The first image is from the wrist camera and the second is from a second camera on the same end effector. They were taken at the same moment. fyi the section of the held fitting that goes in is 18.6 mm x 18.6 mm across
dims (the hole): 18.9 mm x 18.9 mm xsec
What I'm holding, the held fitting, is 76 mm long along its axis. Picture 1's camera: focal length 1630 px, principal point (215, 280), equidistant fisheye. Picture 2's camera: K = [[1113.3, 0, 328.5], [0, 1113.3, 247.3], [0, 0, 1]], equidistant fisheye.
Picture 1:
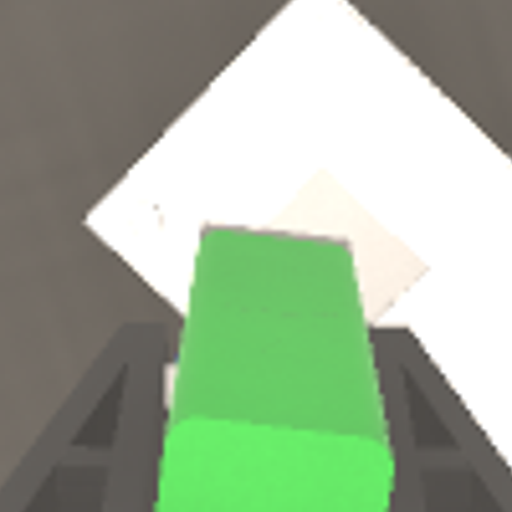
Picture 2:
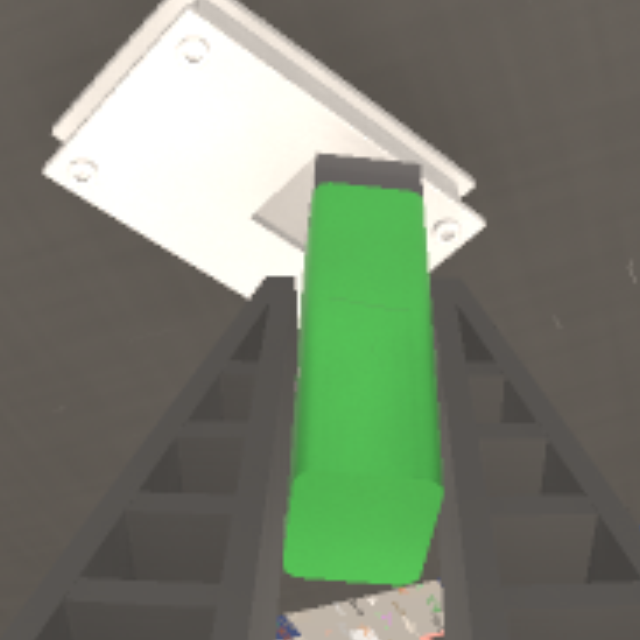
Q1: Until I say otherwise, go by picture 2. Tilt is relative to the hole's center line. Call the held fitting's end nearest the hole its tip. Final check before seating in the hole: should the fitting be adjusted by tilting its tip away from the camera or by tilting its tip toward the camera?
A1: It should be adjusted by tilting its tip 4° toward the camera.
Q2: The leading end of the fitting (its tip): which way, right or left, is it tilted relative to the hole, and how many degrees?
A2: Right, 5°
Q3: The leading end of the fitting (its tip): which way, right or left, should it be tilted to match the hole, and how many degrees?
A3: Left, 5°
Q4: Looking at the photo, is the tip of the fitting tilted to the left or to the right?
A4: To the right.
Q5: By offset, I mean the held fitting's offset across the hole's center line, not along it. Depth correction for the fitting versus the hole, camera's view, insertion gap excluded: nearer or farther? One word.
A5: farther
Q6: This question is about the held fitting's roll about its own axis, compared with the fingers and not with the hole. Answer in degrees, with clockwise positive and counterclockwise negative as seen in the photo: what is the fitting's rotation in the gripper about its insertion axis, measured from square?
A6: +7°
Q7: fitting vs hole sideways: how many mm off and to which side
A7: 7.7 mm, right
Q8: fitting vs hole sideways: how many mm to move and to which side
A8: 7.7 mm, left
